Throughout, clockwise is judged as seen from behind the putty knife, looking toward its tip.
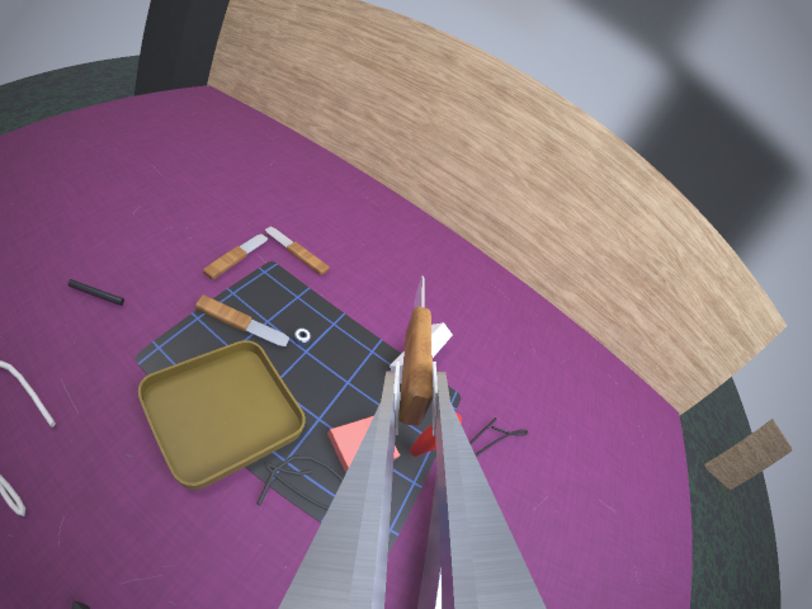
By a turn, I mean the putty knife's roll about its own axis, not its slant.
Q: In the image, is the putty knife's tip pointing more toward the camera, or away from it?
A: Away
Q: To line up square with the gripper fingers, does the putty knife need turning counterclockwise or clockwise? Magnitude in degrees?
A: Counterclockwise, 16°
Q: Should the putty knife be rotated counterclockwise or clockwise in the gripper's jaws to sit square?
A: Counterclockwise
